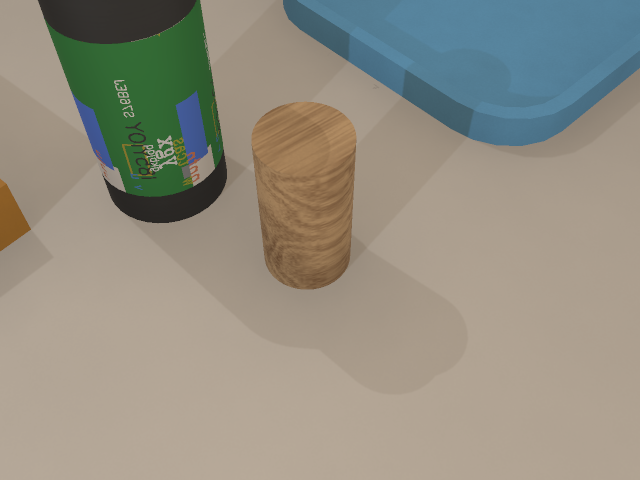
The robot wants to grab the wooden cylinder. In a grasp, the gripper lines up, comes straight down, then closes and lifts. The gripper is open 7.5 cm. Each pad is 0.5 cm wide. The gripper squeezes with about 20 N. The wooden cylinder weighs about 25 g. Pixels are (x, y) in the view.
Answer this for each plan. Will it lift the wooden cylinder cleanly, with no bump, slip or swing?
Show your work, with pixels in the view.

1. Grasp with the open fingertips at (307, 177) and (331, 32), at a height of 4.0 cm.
Way in: a finger hits the wooden cylinder at (312, 143).
Answer: No.
